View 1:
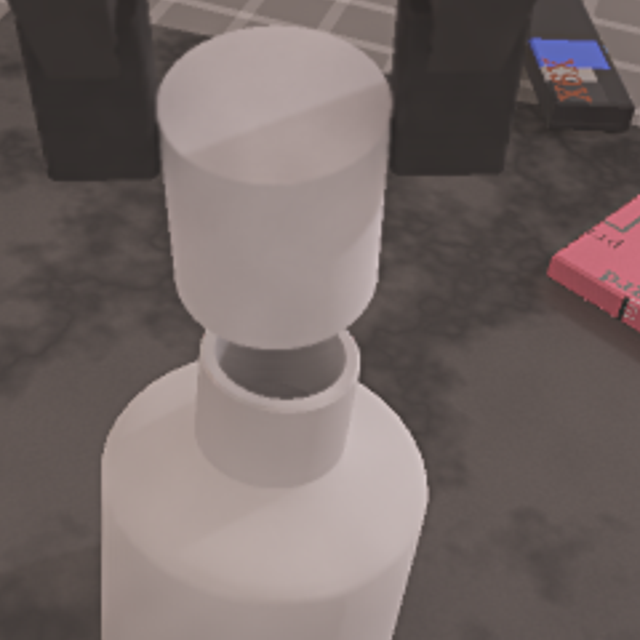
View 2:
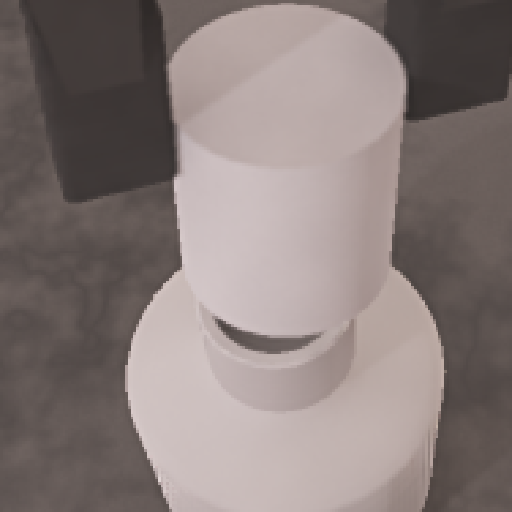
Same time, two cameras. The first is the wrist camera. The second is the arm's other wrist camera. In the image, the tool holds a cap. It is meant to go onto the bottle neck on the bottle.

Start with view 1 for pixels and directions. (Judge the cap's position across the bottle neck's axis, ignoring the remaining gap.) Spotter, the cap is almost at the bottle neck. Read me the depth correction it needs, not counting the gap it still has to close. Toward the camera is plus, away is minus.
+1 mm
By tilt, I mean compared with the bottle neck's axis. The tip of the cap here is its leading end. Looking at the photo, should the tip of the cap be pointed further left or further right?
It should be pointed further left.
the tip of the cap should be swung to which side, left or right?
left
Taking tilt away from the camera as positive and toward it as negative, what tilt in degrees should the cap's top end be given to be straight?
+10°
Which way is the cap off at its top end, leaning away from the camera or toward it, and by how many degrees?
Toward the camera, 10°
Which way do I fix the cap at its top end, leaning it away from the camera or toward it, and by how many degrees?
Away from the camera, 10°
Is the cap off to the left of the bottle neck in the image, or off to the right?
It's off to the left.
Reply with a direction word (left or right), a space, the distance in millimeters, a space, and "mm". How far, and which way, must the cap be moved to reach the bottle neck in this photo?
right 2 mm
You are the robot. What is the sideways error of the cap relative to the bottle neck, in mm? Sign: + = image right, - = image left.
-2 mm
